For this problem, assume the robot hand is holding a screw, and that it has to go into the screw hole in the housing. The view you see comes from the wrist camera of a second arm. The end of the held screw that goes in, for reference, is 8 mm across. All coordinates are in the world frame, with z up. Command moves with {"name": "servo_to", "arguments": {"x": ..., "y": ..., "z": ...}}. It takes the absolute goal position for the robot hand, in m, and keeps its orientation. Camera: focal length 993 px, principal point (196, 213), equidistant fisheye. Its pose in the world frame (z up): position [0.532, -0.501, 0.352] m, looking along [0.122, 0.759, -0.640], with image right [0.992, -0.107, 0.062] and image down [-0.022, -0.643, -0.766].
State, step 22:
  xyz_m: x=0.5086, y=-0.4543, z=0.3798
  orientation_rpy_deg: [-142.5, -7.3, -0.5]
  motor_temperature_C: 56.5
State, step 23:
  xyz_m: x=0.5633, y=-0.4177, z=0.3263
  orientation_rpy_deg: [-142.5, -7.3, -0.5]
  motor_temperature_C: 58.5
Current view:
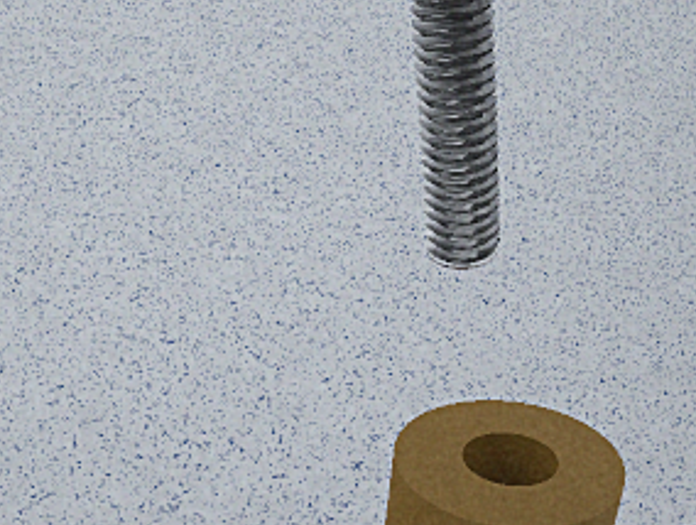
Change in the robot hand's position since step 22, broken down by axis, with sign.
x=0.0547, y=0.0366, z=-0.0535
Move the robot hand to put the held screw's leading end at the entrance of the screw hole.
{"name": "servo_to", "arguments": {"x": 0.5602, "y": -0.4434, "z": 0.3252}}
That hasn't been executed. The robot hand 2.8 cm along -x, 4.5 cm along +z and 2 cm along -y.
{"name": "servo_to", "arguments": {"x": 0.5353, "y": -0.4377, "z": 0.3713}}
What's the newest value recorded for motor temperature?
58.5 C
